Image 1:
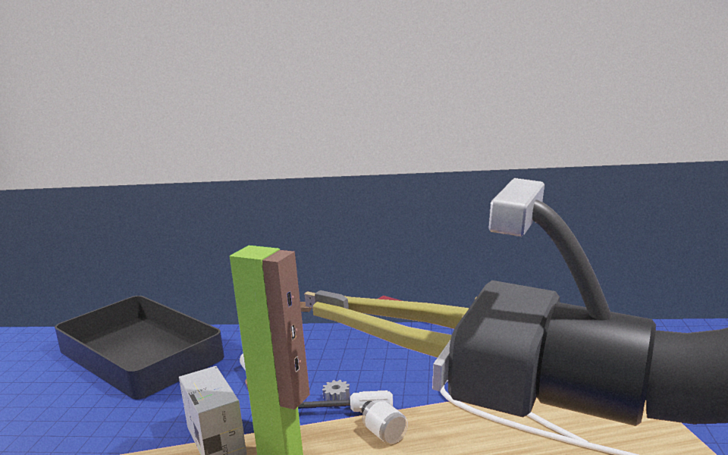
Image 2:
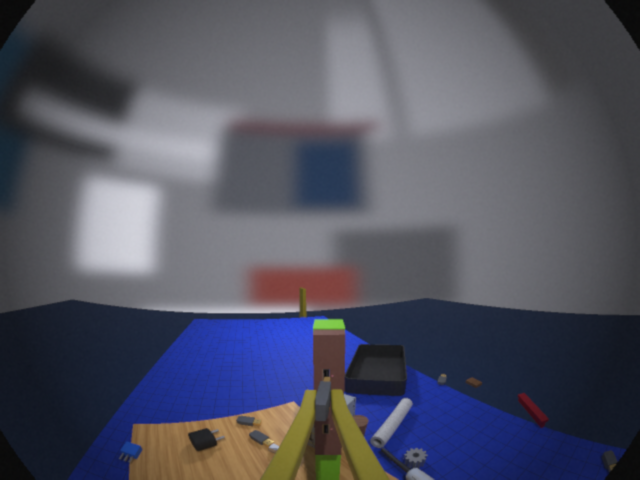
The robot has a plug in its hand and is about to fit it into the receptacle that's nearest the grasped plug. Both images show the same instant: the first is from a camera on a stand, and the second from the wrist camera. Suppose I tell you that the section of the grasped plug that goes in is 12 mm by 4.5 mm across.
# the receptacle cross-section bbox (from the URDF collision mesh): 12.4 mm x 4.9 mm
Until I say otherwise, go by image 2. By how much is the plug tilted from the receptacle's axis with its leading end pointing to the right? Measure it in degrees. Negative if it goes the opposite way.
+6
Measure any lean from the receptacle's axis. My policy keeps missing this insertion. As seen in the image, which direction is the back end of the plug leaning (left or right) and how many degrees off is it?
Left, 6 degrees
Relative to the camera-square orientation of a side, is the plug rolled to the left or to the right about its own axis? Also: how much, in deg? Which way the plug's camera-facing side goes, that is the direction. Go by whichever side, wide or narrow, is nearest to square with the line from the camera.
Left, 10°
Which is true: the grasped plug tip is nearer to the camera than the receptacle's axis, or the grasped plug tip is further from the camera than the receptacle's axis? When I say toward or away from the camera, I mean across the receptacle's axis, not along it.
Nearer
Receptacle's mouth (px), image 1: (289, 299)
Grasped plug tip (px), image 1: (306, 298)
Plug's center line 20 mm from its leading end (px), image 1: (325, 303)
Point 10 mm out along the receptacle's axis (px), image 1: (299, 300)
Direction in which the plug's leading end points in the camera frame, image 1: [-0.85, -0.11, 0.52]
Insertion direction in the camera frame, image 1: [-0.90, -0.07, 0.43]
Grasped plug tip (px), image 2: (327, 383)
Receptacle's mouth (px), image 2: (326, 375)
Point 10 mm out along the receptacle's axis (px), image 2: (326, 381)
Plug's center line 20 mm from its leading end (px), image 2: (324, 396)
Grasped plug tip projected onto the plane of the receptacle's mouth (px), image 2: (327, 373)
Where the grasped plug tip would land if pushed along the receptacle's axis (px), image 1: (289, 296)
